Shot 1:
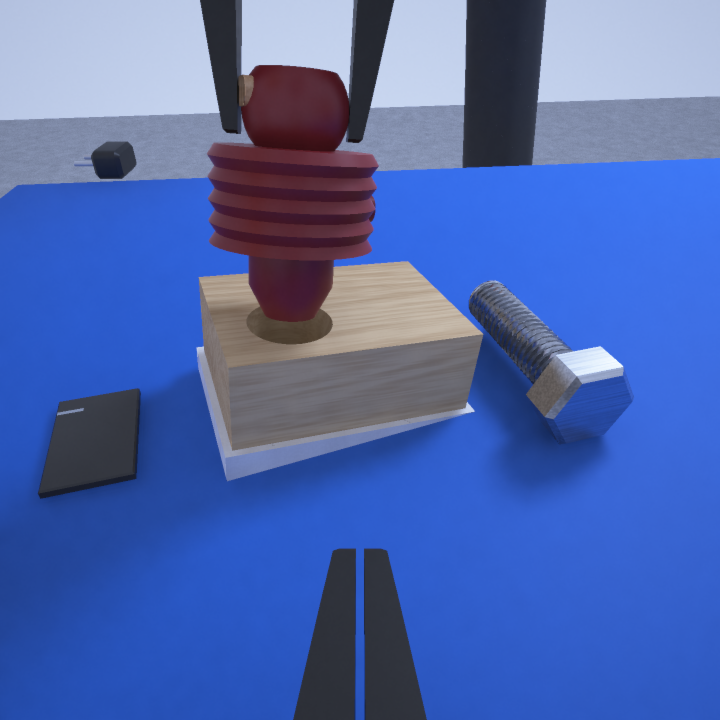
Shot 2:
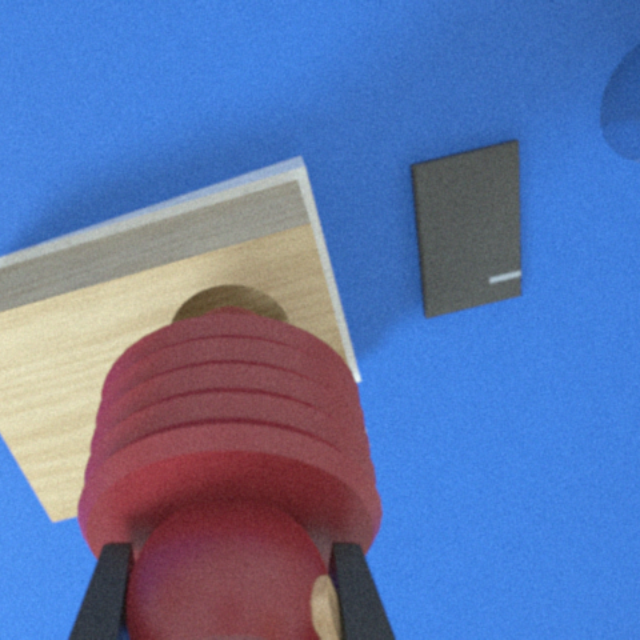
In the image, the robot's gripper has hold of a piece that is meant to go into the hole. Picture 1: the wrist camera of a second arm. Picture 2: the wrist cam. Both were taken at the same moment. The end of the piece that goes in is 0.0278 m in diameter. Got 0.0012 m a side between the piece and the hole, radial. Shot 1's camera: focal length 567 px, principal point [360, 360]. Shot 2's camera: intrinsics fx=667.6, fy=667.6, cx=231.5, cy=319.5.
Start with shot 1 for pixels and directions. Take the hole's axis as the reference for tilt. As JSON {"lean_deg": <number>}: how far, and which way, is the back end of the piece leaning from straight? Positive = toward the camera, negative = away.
{"lean_deg": -12}

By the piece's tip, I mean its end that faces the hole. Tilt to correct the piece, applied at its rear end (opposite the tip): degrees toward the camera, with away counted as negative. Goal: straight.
12°

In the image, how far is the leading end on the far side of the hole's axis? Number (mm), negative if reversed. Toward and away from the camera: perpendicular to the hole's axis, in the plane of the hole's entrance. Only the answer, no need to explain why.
-5

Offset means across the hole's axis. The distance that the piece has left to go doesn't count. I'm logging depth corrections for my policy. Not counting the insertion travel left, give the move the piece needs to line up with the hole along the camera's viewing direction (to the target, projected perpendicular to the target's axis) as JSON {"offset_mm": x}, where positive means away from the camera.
{"offset_mm": 5}

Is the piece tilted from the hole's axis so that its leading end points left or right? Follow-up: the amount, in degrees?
0 deg
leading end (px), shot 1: [289, 313]
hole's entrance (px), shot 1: [289, 321]
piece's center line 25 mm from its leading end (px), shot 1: [292, 239]
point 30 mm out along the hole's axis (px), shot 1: [291, 240]
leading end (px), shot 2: [230, 335]
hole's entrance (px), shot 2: [230, 341]
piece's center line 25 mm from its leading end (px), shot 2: [230, 417]
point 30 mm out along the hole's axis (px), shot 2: [230, 415]
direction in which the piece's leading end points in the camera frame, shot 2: [0.00, -0.64, 0.77]
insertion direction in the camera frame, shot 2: [0.00, -0.47, 0.88]
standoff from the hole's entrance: 6 mm
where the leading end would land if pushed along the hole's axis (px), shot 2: [230, 323]
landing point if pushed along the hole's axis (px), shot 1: [289, 328]

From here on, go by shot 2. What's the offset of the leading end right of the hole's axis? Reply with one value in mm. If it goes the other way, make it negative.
0

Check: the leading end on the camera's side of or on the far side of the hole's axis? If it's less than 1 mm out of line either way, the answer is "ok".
camera's side

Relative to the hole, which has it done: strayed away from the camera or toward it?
toward
